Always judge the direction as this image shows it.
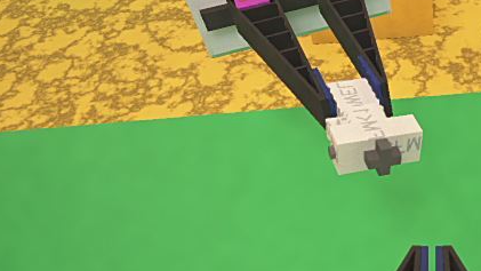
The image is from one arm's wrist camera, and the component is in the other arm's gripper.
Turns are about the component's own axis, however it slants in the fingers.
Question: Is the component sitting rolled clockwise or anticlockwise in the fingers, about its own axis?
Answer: clockwise
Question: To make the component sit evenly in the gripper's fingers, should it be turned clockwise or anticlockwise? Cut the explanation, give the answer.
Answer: anticlockwise
